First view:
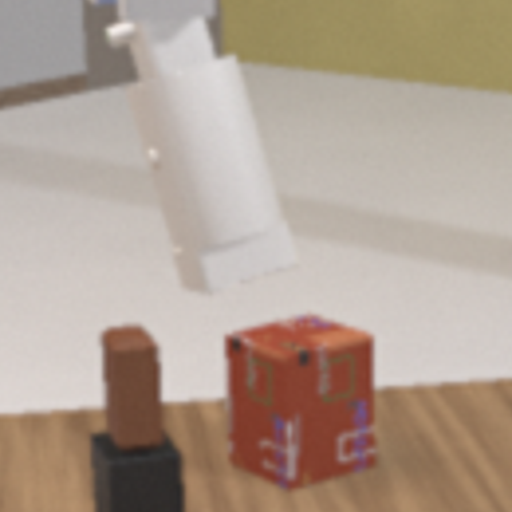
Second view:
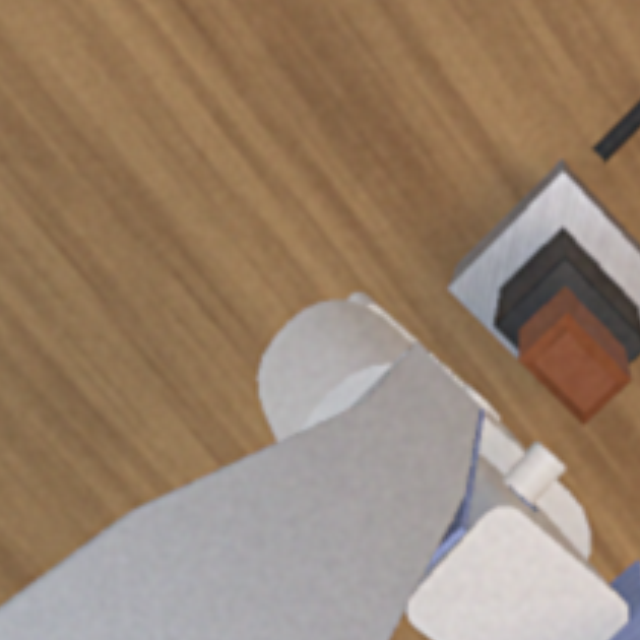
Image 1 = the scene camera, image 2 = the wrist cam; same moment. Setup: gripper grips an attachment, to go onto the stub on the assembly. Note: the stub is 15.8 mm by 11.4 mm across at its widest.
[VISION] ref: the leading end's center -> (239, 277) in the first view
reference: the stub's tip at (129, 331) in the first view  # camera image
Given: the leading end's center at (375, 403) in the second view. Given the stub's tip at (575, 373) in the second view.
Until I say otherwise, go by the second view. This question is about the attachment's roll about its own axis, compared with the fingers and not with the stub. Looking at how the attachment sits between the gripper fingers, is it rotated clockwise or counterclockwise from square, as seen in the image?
Counterclockwise

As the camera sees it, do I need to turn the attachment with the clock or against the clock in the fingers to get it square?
with

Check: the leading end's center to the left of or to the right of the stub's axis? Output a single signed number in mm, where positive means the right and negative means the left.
-31.3

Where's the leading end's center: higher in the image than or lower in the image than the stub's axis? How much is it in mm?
Lower, 0.5 mm
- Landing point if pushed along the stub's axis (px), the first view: (242, 345)
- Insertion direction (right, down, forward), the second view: [-0.01, -0.38, 0.92]
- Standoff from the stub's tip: 16.8 mm
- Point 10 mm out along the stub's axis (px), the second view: (577, 388)
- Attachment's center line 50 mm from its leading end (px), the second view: (448, 508)
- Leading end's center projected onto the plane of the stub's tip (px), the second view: (387, 376)
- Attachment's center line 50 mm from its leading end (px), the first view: (178, 71)
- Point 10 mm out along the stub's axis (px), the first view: (127, 292)

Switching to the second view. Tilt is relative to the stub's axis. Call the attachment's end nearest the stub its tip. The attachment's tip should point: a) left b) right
b

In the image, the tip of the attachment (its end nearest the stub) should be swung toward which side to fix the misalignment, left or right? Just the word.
right

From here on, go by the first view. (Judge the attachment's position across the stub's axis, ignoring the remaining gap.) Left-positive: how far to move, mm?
27.0 mm
